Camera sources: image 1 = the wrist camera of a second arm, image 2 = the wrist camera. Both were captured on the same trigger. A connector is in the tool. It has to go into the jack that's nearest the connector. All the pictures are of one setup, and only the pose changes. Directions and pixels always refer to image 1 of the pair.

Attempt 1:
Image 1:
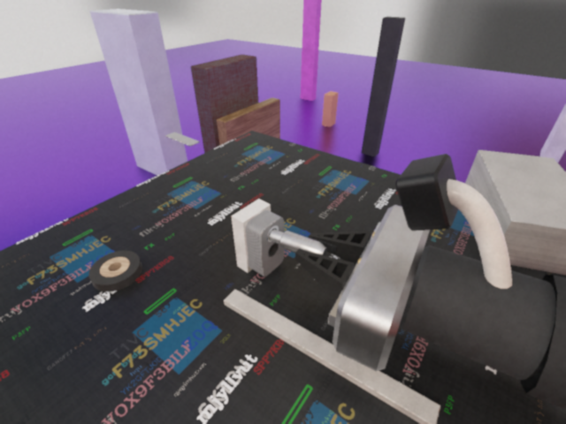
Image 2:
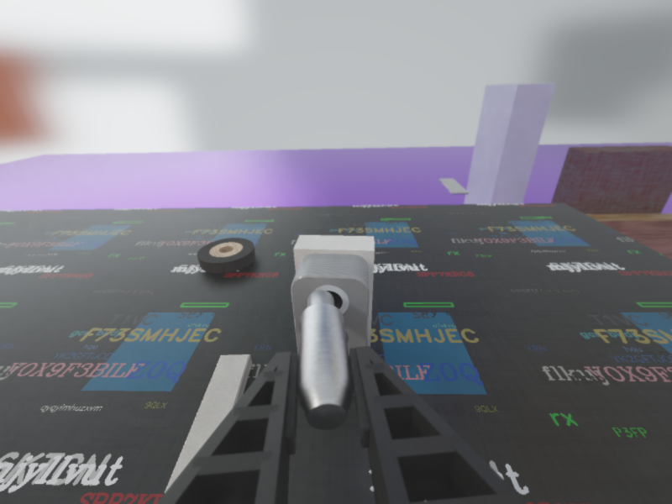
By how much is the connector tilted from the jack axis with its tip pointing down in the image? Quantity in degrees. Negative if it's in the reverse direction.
8

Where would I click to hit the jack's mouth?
[272, 233]

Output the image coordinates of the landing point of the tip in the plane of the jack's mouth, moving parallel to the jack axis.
[270, 233]

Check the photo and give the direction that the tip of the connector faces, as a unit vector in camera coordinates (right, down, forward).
[-0.87, -0.28, 0.41]

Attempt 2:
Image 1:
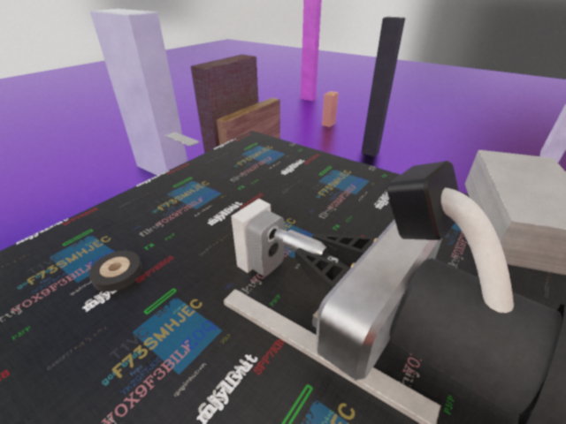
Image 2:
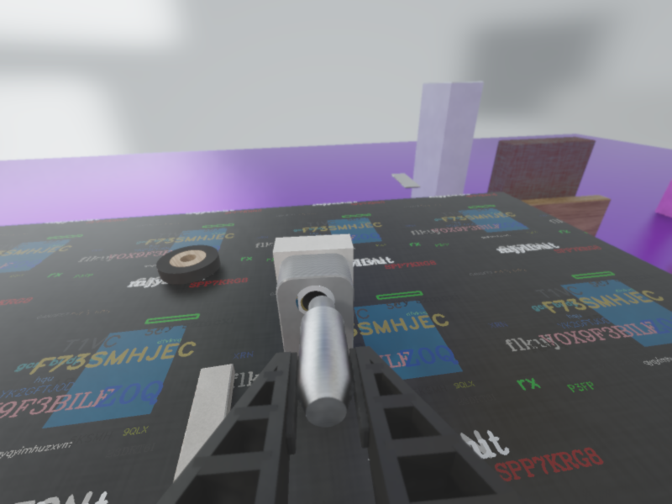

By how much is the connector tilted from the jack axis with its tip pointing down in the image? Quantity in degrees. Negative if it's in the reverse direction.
4

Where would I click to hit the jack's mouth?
[272, 233]

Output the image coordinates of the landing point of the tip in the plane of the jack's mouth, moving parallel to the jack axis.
[274, 232]

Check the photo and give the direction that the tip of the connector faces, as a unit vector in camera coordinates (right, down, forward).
[-0.76, -0.28, 0.59]

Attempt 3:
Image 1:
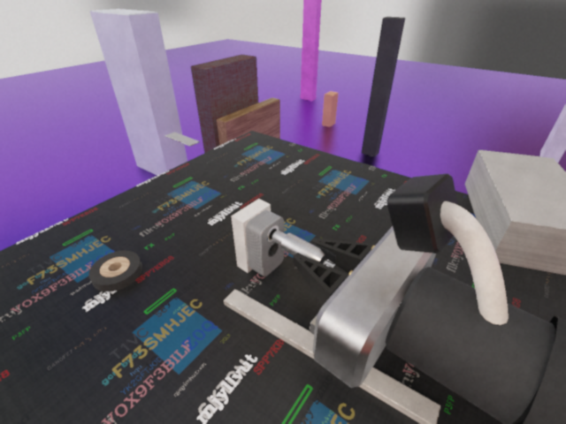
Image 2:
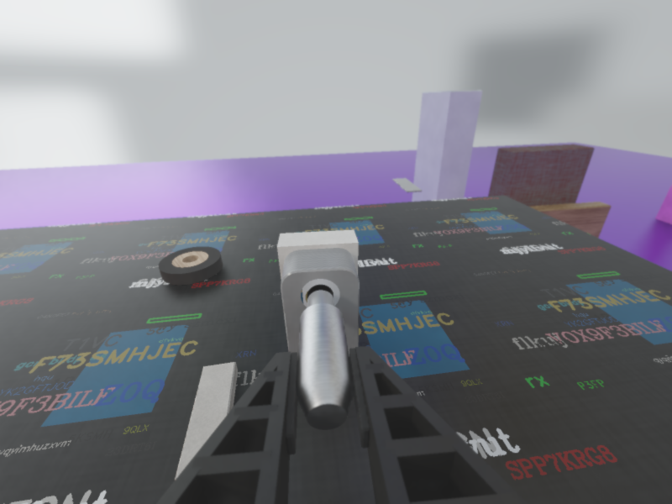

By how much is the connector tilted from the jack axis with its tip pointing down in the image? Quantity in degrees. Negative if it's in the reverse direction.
0

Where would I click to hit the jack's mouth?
[272, 233]

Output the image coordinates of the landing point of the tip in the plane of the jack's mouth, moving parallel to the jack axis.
[272, 233]

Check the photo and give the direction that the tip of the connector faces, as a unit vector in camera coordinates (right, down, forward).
[-0.77, -0.38, 0.51]
